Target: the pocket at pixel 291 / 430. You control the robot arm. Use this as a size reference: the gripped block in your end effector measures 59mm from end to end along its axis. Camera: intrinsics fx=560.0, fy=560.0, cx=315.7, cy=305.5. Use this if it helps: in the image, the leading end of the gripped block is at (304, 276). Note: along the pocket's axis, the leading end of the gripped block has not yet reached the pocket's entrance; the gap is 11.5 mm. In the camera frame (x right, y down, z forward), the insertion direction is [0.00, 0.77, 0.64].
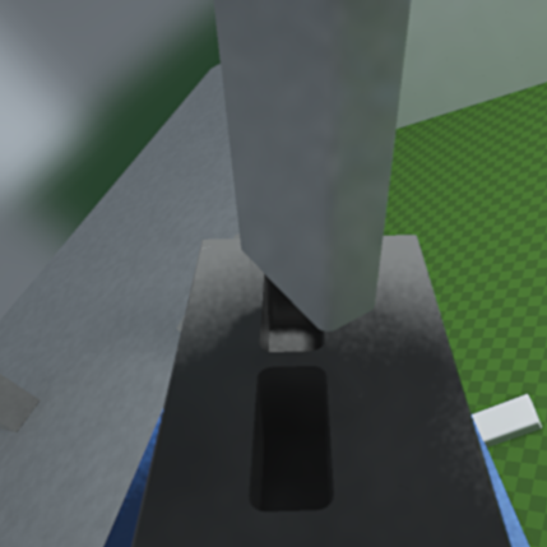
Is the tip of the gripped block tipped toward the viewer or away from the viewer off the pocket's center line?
away
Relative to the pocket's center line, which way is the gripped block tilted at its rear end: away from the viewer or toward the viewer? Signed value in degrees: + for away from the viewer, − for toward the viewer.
-5
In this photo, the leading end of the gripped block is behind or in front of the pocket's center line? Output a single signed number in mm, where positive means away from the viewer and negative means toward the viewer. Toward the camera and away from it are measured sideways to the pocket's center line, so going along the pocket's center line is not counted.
18
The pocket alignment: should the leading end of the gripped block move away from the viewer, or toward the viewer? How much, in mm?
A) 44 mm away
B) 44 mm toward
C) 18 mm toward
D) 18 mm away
C
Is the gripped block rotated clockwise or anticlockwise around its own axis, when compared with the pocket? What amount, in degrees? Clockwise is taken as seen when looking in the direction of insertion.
34° anticlockwise
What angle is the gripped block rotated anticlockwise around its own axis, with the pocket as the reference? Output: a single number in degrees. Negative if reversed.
34
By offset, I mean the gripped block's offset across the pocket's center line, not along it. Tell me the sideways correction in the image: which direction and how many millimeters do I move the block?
Left, 2 mm
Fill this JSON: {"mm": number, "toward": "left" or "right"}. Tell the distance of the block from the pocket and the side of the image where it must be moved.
{"mm": 2, "toward": "left"}
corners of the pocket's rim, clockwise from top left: (257, 367), (326, 365), (334, 509), (247, 512)
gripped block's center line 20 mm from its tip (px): (303, 146)
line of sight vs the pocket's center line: 38°
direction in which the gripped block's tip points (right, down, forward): [-0.01, 0.71, 0.71]
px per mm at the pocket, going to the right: 7.8
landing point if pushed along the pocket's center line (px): (305, 336)
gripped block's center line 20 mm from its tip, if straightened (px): (301, 139)
